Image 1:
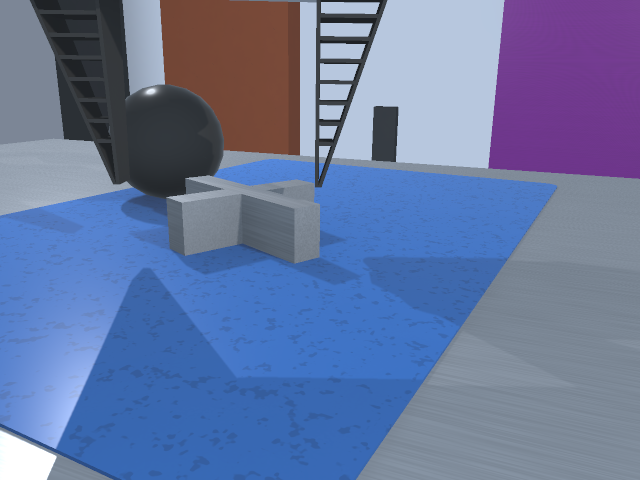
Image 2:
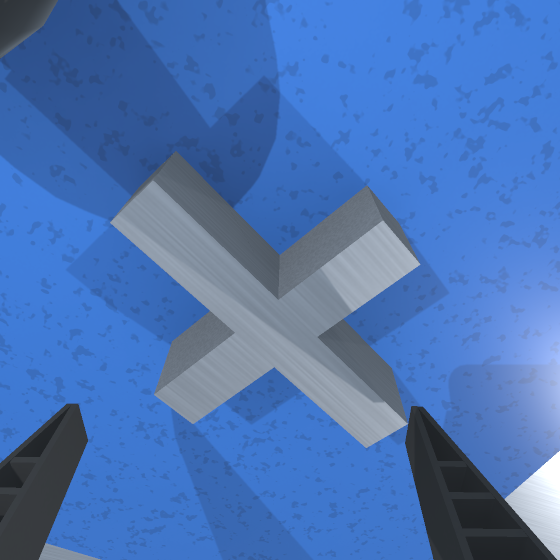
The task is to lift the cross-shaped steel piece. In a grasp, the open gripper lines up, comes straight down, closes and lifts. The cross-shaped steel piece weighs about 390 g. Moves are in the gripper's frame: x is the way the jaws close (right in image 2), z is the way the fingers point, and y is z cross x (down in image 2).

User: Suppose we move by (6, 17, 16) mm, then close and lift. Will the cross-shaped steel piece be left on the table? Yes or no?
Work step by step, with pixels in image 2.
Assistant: Open fingertips: (133, 425) and (408, 427)
Their height above the table: 15 mm
Way in: clear.
The fingers overlap it by 9 mm from their tips.
They only catch its edge, so the first finger pushes it aside.
Answer: Yes
